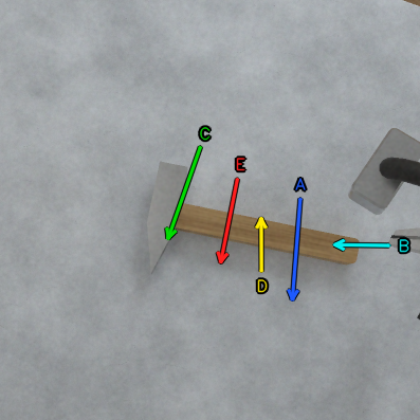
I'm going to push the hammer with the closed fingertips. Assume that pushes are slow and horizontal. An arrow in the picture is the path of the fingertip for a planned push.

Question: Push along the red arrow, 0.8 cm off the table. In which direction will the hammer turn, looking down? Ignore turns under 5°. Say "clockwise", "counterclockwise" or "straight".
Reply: clockwise

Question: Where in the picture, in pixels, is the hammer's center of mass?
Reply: [175, 211]

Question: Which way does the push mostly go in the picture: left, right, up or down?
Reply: down

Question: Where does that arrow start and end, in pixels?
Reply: From [237, 179] to [220, 261]
